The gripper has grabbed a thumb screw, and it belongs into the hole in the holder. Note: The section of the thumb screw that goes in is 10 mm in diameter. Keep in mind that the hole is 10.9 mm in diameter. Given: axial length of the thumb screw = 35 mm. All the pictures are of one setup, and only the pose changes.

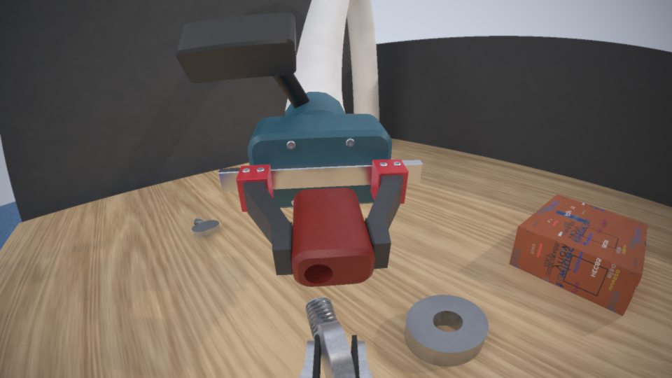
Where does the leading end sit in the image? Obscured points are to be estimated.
(318, 304)

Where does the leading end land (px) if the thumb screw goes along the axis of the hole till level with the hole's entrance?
(316, 281)

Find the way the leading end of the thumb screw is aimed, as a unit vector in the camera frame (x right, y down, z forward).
[-0.26, -0.54, 0.80]

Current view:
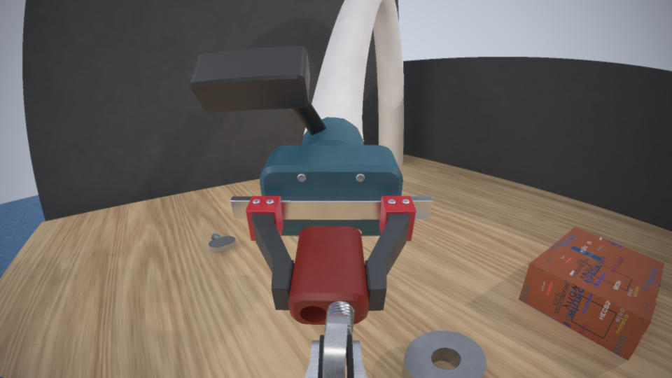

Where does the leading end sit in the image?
(340, 310)

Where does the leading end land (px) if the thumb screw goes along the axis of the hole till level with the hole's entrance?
(340, 303)

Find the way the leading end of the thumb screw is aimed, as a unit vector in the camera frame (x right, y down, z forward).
[0.07, -0.31, 0.95]

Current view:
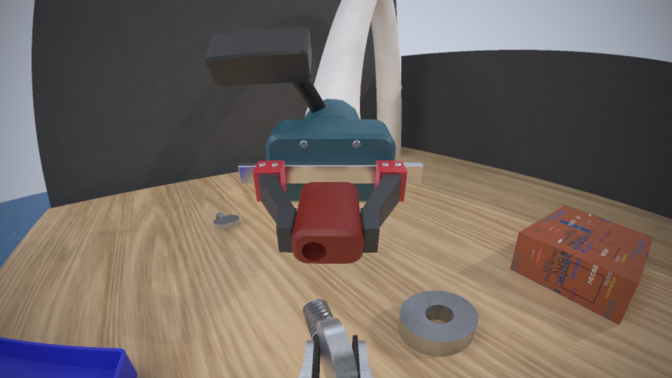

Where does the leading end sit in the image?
(315, 307)

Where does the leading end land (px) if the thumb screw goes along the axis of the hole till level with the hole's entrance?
(318, 253)

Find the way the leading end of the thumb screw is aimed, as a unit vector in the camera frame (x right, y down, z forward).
[-0.31, -0.45, 0.84]

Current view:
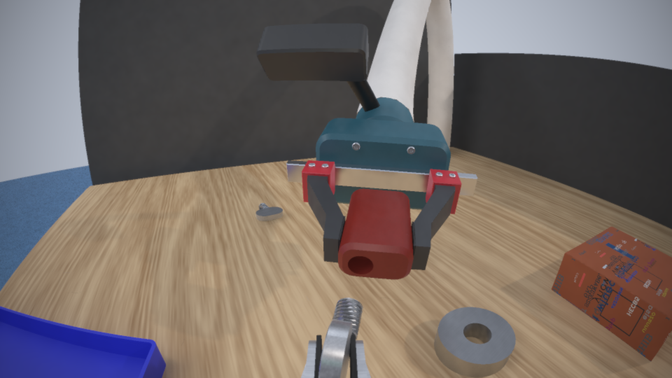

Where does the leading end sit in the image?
(349, 305)

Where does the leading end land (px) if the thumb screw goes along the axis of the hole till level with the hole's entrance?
(356, 262)

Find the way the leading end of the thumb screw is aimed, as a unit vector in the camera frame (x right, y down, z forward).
[0.20, -0.49, 0.85]

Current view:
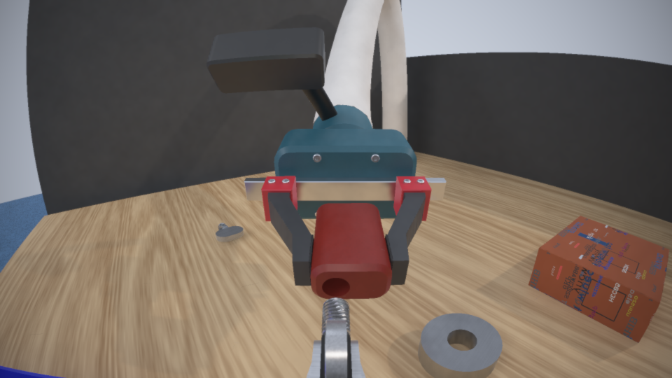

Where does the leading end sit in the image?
(335, 305)

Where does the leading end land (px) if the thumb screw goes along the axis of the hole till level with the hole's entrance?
(335, 287)

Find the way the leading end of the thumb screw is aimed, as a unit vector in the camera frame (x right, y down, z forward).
[0.00, -0.48, 0.88]

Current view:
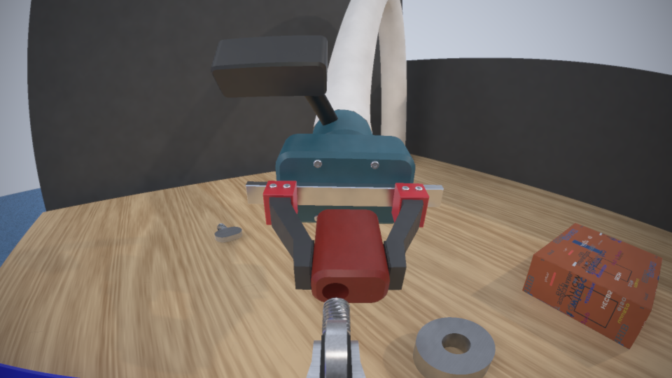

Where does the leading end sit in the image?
(336, 305)

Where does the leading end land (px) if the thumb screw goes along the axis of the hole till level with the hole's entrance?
(336, 284)

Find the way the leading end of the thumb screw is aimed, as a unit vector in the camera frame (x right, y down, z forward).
[0.01, -0.47, 0.88]

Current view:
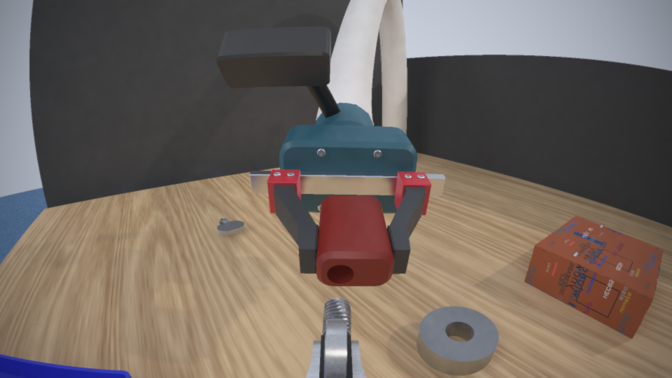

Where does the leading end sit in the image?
(337, 306)

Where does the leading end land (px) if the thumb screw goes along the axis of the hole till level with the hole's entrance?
(337, 275)

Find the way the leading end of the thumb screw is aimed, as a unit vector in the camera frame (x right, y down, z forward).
[0.02, -0.47, 0.88]

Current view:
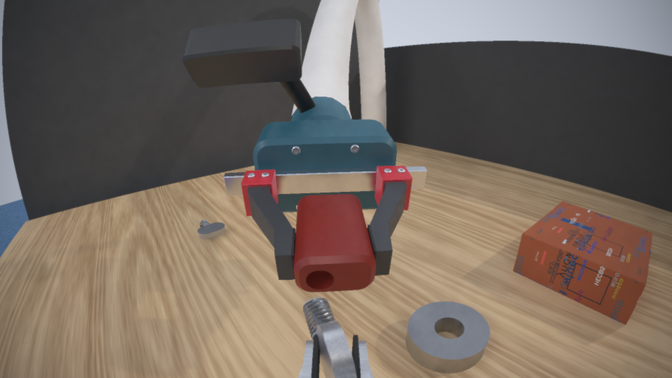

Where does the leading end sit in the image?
(315, 304)

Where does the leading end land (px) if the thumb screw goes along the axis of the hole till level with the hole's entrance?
(314, 282)

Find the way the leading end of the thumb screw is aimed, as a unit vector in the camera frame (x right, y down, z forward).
[-0.30, -0.54, 0.79]
